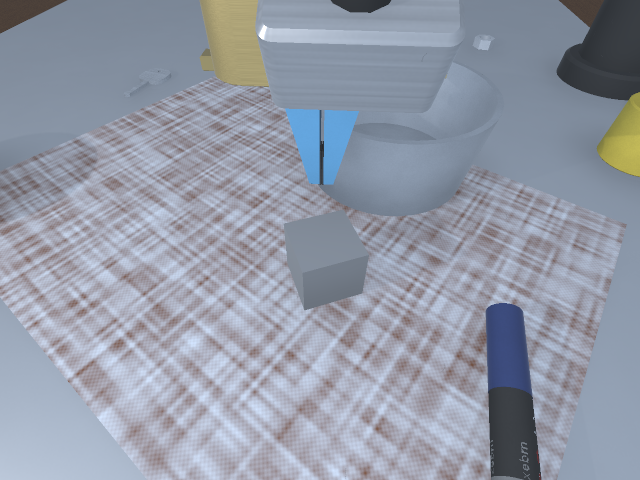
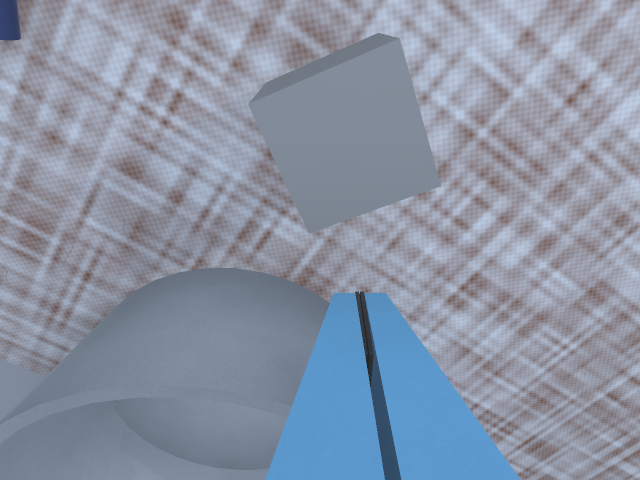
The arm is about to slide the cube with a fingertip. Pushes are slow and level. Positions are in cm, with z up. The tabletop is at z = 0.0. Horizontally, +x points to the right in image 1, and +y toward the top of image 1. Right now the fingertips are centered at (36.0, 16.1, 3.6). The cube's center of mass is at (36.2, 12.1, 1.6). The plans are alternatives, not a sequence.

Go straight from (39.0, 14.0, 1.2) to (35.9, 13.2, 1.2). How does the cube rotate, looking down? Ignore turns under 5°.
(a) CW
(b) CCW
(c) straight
b

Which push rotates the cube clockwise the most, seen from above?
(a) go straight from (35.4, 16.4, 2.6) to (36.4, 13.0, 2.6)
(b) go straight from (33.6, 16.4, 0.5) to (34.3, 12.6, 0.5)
(a)

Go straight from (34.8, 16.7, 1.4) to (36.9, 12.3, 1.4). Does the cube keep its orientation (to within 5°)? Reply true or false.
false

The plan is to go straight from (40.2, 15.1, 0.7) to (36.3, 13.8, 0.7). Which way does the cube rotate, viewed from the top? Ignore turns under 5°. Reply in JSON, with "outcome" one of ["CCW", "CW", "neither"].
{"outcome": "CCW"}

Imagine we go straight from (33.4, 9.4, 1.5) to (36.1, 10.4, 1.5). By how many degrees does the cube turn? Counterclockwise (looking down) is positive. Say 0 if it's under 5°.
39

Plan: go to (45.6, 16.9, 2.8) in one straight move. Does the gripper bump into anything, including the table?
Yes

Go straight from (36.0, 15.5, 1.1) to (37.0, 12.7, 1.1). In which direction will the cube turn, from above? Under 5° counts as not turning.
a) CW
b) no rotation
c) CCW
a

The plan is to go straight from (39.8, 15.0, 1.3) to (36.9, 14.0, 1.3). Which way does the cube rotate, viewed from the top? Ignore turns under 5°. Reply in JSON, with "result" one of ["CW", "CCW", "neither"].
{"result": "CCW"}
